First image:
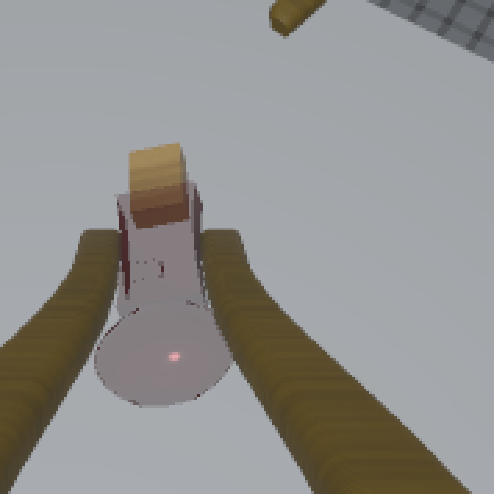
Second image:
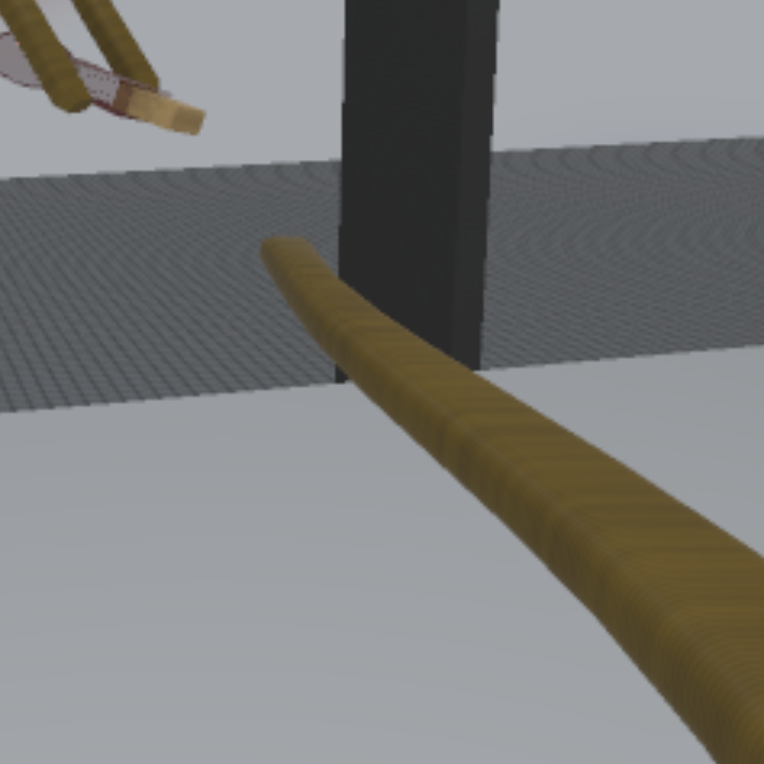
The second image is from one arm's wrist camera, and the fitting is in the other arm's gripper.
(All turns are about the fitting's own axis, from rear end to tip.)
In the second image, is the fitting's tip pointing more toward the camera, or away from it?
toward

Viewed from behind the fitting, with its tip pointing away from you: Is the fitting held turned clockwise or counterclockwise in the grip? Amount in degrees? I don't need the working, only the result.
counterclockwise, 14°

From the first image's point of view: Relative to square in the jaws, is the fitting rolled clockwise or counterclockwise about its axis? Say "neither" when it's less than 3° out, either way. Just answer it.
counterclockwise
